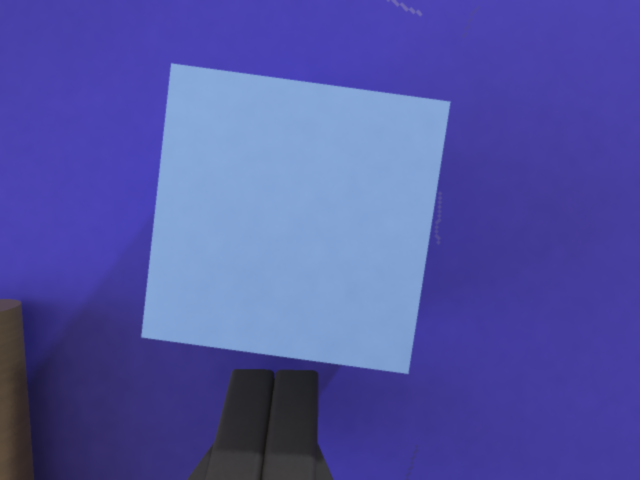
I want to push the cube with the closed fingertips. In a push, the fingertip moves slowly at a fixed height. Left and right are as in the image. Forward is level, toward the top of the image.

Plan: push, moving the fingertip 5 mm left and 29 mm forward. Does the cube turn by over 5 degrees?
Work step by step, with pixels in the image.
The push goes from (276, 397) to (252, 267).
In the image, it goes mostly up.
The center of mass is at (299, 217).
The push's line passes left of the center of mass.
Pushing up, left of the center of mass, turns it clockwise.
Answer: Yes.

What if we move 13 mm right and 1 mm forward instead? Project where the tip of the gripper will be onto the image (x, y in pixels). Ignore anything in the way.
(336, 395)
